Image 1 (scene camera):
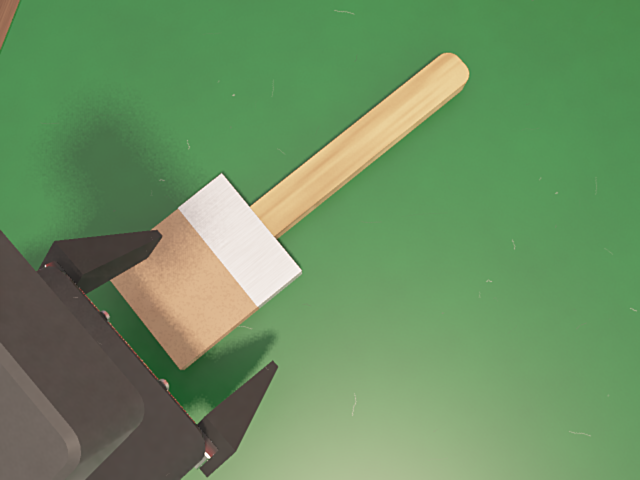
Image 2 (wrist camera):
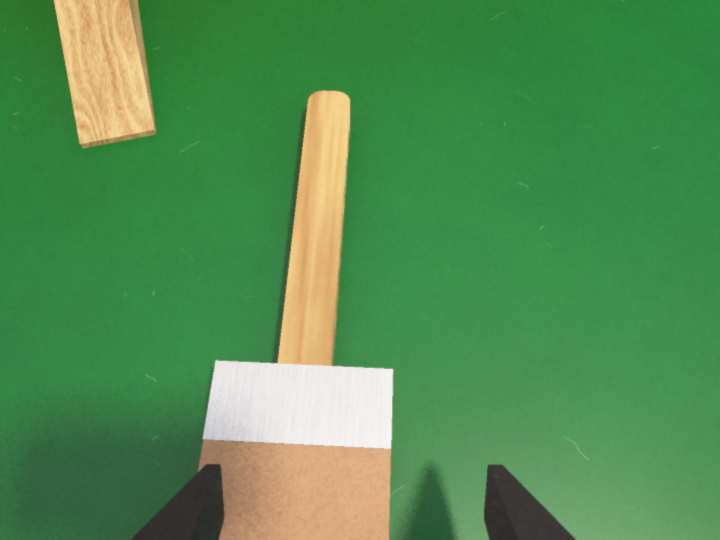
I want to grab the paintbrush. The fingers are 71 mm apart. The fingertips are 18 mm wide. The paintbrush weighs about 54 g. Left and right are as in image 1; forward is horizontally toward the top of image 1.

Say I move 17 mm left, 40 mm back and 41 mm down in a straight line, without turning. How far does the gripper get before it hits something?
About 25 mm
